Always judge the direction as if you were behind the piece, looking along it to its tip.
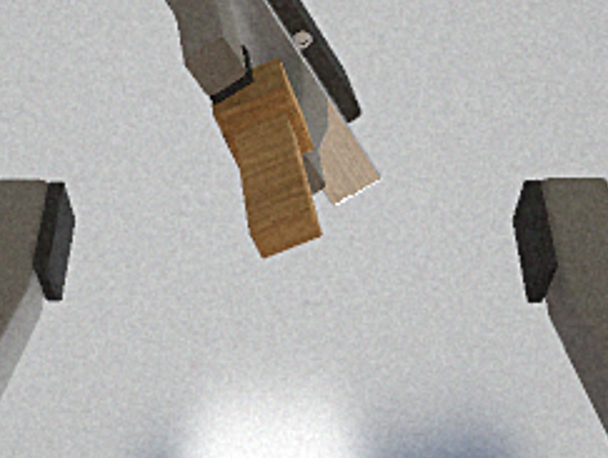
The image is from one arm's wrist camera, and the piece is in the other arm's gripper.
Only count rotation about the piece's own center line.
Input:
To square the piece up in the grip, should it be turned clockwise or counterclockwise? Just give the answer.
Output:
Clockwise

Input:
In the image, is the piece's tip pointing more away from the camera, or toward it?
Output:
Toward
